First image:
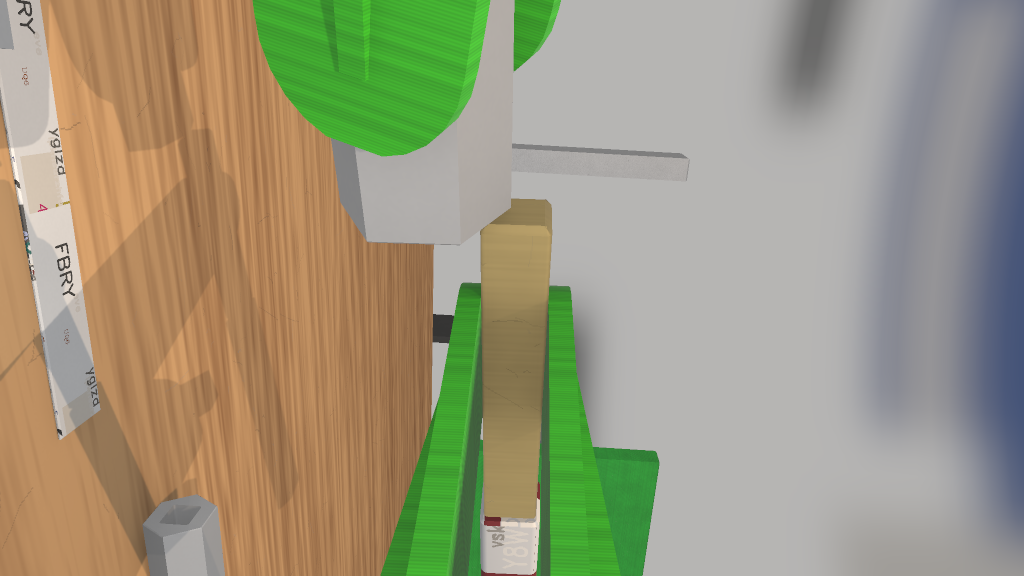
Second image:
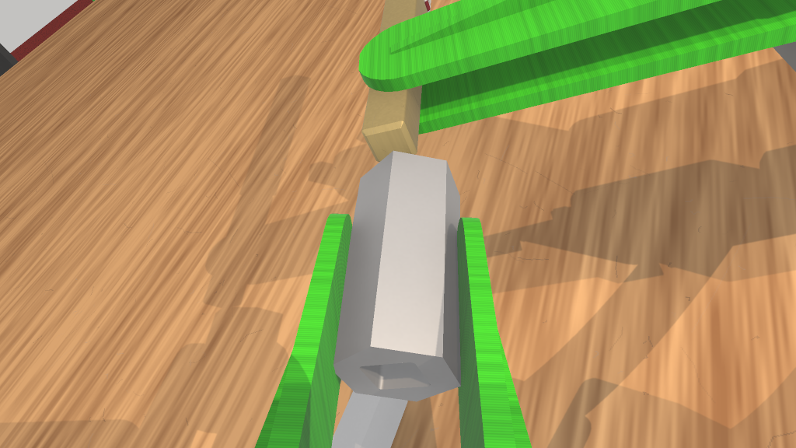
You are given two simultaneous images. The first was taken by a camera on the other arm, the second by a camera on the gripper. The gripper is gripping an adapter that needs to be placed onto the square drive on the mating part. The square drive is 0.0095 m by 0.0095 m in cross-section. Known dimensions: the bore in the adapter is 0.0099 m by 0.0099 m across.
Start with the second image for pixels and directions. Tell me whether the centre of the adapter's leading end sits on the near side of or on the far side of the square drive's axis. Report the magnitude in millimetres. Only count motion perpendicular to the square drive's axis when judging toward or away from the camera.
11.1 mm to the far side
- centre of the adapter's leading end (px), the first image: [425, 206]
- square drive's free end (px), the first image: [517, 211]
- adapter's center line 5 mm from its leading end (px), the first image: [423, 172]
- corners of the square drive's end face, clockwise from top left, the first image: [490, 197], [546, 198], [546, 226], [486, 224]
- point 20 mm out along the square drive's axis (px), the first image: [520, 61]
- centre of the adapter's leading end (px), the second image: [410, 186]
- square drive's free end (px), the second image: [389, 145]
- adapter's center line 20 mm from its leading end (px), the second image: [405, 258]
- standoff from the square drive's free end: 0.6 mm
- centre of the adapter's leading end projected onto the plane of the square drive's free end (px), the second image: [410, 184]
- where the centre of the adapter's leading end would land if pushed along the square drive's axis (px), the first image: [425, 210]
